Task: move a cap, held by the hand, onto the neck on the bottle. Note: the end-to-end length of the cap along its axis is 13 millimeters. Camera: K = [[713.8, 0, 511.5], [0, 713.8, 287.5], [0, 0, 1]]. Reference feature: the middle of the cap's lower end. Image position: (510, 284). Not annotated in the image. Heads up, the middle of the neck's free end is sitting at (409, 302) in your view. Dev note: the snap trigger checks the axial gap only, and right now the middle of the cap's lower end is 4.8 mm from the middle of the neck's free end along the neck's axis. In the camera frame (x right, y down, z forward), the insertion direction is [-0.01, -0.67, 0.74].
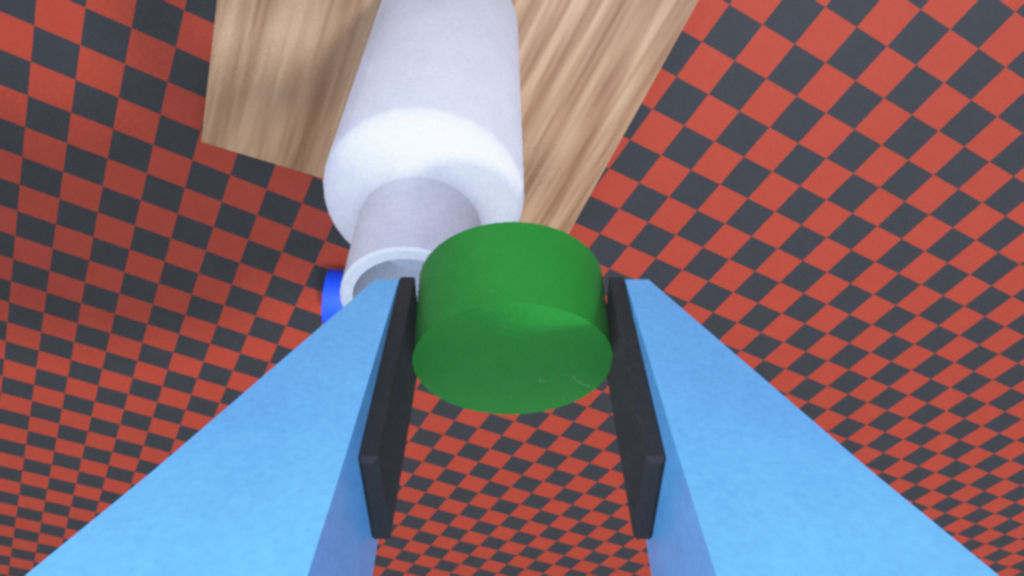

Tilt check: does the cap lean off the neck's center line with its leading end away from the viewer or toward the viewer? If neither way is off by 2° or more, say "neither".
Toward
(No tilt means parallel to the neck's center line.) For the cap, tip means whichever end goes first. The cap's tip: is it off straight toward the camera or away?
Toward, by 8°.
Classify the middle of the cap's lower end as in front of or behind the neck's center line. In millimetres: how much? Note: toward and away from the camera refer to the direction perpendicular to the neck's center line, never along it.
9.1 mm in front
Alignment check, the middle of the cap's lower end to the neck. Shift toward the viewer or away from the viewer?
Away
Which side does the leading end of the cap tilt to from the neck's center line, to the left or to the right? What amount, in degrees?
1° left
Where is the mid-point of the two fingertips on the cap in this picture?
(512, 313)
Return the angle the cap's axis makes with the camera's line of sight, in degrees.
50
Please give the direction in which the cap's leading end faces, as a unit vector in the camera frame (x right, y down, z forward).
[-0.02, -0.77, 0.63]
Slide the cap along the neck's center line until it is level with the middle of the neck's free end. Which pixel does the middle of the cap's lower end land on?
(510, 261)
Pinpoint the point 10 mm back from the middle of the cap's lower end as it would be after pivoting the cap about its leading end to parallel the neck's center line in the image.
(511, 338)
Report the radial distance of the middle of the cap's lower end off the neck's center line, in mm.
16.7
